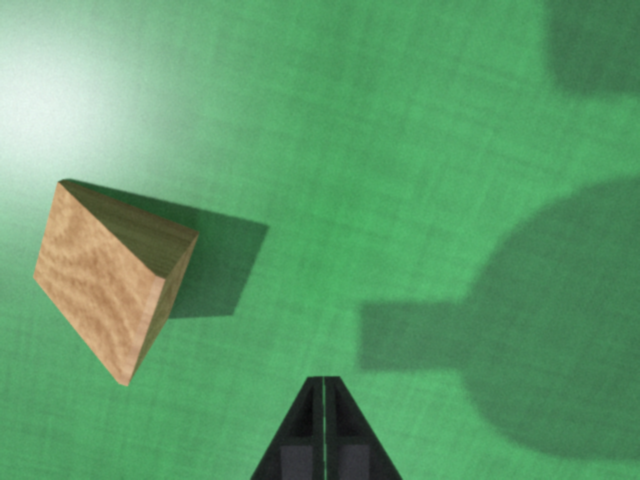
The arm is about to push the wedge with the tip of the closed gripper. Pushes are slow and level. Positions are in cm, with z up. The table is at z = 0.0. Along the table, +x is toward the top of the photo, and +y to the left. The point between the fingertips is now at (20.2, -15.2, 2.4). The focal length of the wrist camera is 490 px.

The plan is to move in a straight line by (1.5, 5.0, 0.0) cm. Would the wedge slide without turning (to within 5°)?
No.

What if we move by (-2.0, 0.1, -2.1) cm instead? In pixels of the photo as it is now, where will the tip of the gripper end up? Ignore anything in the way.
(318, 412)

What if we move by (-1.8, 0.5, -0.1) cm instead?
(305, 457)
